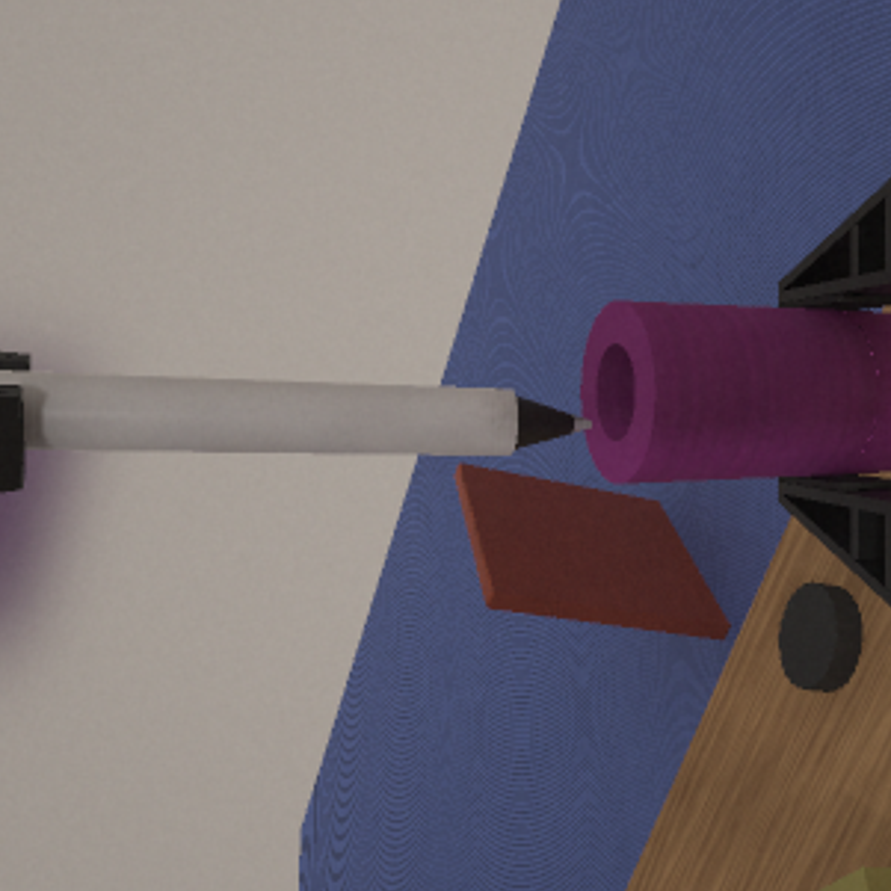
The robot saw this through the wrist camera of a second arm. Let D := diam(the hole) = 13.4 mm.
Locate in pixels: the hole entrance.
(615, 392)
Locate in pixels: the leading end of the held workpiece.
(591, 424)
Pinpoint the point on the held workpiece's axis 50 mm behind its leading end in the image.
(203, 415)
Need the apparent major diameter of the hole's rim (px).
97 px
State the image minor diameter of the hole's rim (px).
39 px
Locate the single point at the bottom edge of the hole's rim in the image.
(615, 441)
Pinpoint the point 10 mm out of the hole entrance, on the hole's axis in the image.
(546, 392)
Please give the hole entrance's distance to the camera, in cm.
14.5 cm
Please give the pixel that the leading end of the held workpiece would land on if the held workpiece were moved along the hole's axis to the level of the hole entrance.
(601, 424)
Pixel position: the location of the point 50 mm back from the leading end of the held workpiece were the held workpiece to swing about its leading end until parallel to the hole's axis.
(203, 430)
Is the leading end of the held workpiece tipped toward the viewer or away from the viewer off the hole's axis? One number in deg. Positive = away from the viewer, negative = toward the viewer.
-5
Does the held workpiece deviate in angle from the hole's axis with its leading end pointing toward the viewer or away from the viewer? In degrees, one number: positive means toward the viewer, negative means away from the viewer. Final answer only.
5
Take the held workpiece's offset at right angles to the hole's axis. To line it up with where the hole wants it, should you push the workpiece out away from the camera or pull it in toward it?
Pull in
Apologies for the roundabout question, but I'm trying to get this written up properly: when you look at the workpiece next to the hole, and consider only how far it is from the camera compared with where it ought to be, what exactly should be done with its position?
Move it closer to the camera
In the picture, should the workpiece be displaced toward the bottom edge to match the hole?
No
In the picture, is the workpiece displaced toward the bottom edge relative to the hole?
Yes
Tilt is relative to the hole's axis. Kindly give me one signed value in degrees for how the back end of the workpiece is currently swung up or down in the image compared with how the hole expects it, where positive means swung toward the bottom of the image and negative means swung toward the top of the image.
-2°
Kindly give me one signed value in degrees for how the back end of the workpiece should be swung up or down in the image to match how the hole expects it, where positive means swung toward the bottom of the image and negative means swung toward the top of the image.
+2°
